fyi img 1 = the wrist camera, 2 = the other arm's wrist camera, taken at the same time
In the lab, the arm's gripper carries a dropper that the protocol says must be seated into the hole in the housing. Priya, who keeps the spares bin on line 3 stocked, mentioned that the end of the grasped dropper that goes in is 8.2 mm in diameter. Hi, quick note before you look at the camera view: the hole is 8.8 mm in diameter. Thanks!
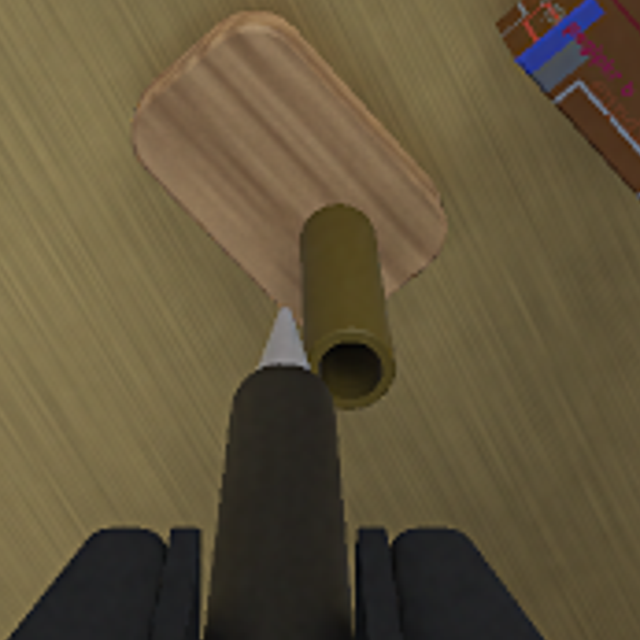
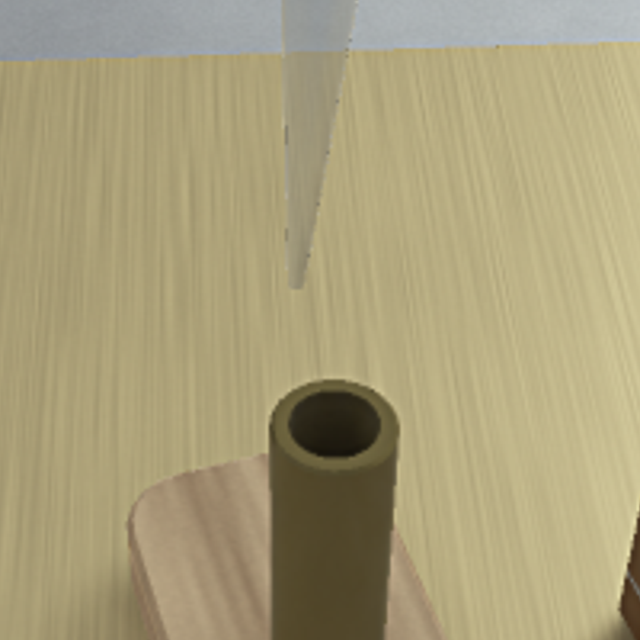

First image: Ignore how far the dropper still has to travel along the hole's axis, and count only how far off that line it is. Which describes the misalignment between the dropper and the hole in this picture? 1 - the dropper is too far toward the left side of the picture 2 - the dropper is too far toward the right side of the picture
1
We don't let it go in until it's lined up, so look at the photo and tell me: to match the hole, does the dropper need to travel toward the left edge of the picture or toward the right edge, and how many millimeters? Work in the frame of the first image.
Toward the right edge, 8.2 mm
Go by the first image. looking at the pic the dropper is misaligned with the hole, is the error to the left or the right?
to the left
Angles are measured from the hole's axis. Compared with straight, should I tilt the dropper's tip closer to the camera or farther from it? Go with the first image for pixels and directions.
Closer to the camera.
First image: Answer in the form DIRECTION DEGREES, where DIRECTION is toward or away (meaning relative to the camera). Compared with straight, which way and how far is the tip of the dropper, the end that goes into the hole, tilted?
away 10
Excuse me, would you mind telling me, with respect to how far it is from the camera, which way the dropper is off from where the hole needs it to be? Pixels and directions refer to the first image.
Too near the camera
